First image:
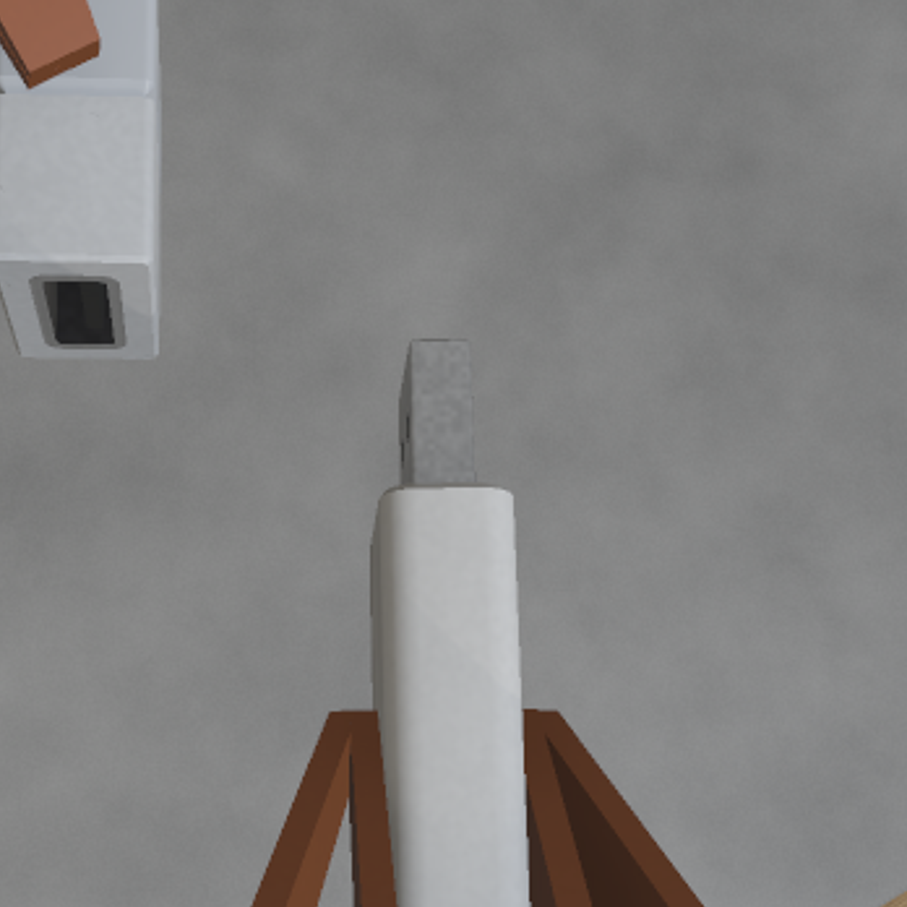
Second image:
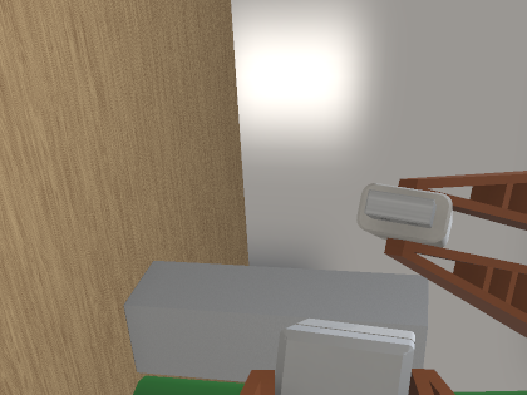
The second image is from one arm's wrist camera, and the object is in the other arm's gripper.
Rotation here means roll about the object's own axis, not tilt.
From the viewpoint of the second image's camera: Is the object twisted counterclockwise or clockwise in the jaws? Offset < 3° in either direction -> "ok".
ok
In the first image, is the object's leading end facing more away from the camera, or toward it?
away
